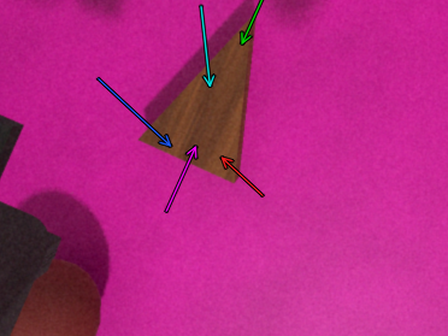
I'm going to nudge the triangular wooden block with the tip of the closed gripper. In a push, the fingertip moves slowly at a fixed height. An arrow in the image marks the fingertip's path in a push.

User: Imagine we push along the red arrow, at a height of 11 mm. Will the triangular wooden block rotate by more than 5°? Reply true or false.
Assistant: true
